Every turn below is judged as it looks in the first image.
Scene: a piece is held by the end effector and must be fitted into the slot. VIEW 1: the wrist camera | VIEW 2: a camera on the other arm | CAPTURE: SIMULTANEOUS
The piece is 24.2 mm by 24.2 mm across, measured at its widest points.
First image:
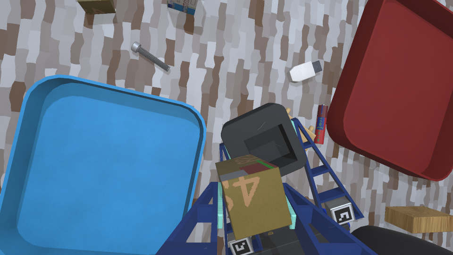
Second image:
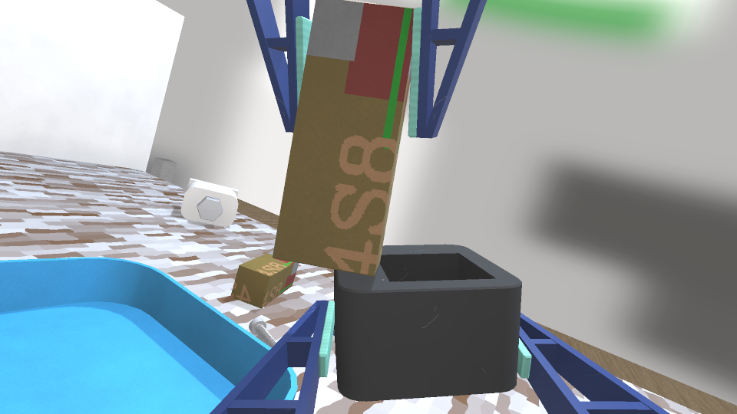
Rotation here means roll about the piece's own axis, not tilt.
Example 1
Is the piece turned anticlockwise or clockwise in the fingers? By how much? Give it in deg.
Anticlockwise, 15 degrees
